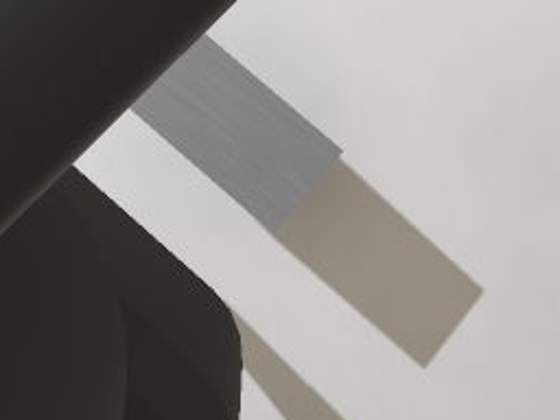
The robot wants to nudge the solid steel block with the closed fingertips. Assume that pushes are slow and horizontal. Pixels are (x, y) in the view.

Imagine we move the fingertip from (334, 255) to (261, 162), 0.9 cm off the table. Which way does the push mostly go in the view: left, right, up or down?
up

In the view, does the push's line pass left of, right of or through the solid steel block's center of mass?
Through it

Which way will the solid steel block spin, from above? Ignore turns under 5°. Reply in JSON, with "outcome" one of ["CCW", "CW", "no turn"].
{"outcome": "no turn"}
